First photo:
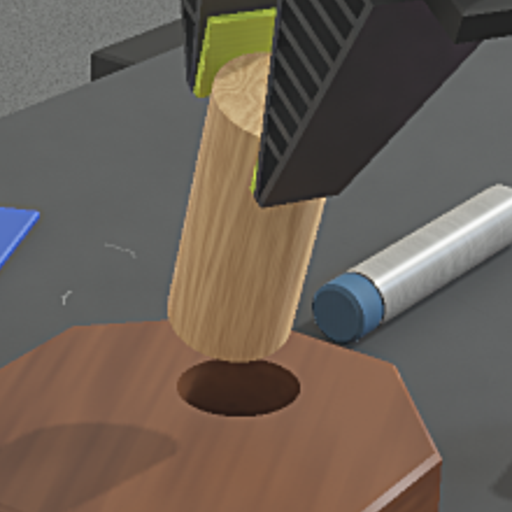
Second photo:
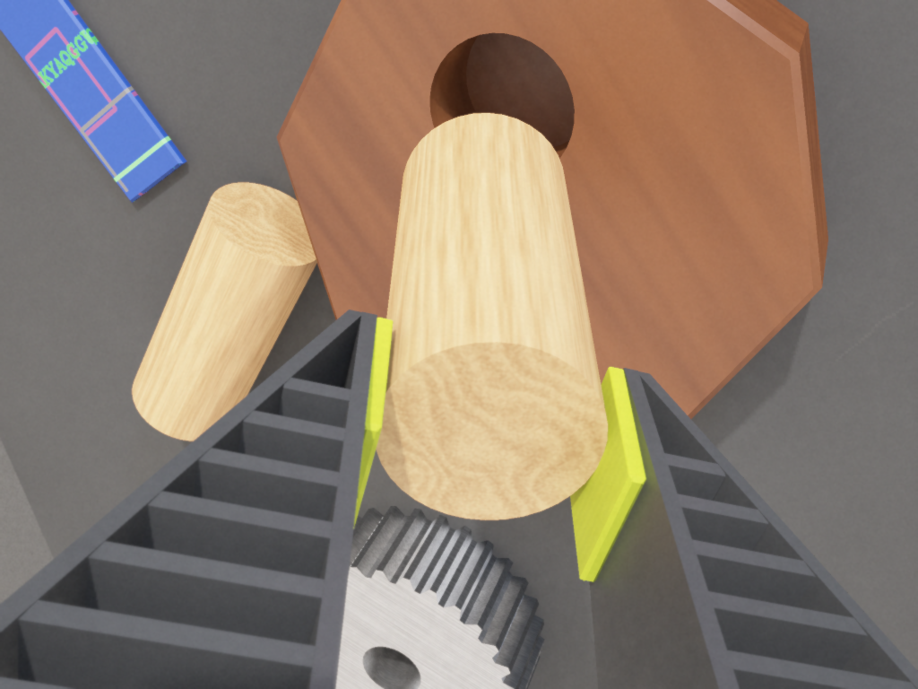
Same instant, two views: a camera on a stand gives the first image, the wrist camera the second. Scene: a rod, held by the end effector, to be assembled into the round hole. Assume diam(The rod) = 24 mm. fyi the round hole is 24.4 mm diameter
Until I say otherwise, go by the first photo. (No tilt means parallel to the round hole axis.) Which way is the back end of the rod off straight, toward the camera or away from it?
Toward the camera, by 19°.
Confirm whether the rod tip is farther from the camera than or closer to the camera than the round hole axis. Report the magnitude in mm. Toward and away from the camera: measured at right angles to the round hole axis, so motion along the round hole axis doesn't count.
closer, 6.7 mm
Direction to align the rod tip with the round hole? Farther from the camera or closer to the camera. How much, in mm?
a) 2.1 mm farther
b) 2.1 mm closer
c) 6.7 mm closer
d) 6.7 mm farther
d
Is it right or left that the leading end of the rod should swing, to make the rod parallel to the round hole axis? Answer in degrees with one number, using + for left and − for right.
-9
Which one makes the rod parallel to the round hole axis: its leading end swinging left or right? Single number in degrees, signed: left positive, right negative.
-9
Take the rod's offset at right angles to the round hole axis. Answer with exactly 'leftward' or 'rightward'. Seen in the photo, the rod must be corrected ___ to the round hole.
rightward
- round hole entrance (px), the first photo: (238, 386)
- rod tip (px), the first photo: (229, 315)
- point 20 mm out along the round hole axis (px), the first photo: (240, 295)
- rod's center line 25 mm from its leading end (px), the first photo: (251, 221)
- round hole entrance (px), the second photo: (500, 110)
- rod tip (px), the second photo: (483, 190)
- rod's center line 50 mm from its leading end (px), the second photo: (489, 405)
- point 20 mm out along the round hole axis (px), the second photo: (456, 150)
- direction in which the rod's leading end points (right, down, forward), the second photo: [0.01, -0.58, 0.81]
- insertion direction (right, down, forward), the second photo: [0.35, -0.48, 0.81]
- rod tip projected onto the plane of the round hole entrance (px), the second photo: (522, 148)
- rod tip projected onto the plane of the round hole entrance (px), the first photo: (228, 402)
